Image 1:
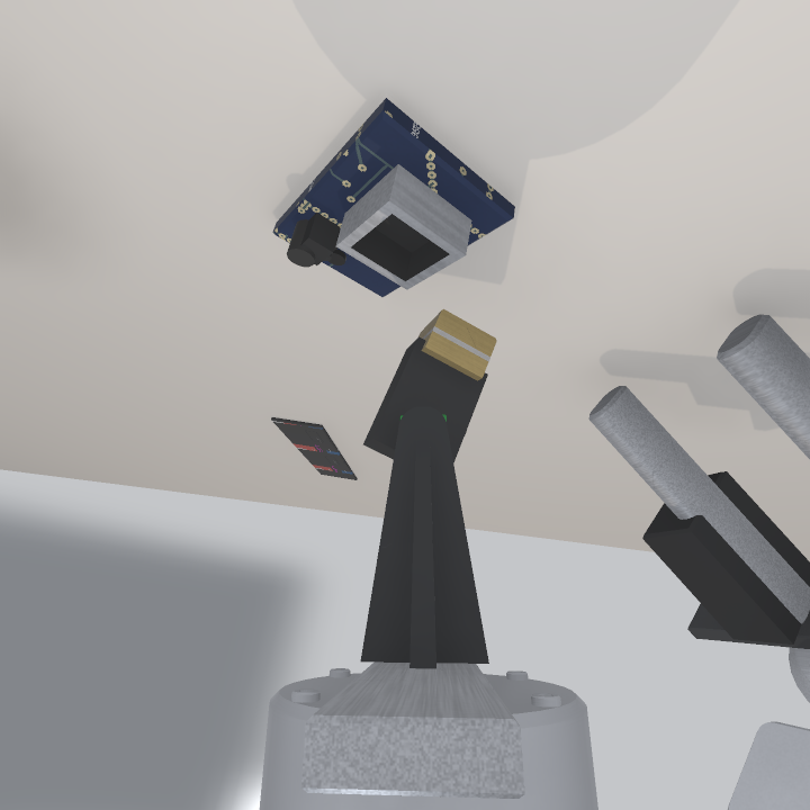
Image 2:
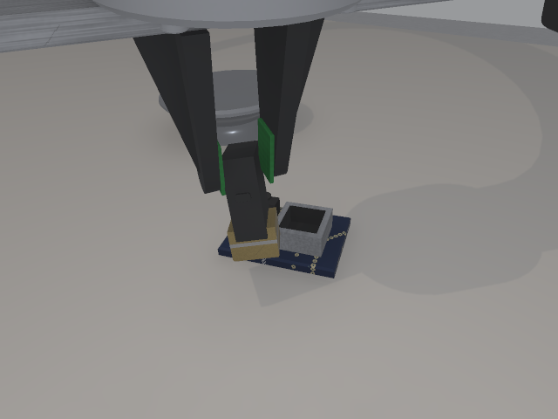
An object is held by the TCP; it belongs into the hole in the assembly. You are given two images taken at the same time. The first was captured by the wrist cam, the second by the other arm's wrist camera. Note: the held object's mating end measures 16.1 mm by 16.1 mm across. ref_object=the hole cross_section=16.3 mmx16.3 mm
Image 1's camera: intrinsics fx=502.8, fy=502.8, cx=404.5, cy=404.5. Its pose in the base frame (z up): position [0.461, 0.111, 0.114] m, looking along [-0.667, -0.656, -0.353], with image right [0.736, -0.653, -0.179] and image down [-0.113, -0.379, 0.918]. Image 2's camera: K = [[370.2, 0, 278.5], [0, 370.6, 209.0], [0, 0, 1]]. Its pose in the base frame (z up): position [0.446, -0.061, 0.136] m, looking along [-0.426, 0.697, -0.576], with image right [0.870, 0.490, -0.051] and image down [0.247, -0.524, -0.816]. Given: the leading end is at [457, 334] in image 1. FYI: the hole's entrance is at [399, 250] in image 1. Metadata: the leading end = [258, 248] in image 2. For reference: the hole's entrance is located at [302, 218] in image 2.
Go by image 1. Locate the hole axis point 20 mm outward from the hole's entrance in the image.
[382, 327]

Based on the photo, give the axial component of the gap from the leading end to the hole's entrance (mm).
5.0

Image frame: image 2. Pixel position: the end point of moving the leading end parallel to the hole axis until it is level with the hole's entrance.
[259, 258]

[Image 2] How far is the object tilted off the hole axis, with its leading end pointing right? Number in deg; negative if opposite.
5

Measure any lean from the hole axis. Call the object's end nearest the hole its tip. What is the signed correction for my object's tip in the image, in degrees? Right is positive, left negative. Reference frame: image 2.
-5°

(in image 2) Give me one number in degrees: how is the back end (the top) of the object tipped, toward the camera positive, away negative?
-11°

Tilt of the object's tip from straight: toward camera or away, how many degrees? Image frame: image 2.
Toward, 11°

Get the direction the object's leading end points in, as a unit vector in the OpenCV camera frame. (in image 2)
[0.14, 0.90, 0.40]

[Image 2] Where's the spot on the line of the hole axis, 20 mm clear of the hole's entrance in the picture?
[301, 177]

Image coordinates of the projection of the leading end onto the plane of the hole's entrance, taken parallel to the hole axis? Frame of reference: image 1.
[460, 317]

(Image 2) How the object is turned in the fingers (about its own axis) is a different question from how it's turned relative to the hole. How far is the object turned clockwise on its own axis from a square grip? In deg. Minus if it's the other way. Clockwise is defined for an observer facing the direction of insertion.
23

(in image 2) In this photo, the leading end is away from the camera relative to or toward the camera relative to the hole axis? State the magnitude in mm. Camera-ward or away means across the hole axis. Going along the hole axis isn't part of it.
22.9 mm toward

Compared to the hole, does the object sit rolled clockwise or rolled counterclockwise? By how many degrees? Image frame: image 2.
19 degrees counterclockwise

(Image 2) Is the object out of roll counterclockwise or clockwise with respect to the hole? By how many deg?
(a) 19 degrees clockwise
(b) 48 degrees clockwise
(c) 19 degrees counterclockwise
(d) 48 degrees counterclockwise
c

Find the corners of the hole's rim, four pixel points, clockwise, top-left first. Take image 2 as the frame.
[290, 205], [326, 210], [316, 233], [278, 227]

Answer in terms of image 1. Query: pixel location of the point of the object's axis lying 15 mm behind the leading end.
[437, 382]

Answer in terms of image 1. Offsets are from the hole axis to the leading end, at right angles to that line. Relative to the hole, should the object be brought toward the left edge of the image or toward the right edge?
It should be brought toward the left edge.
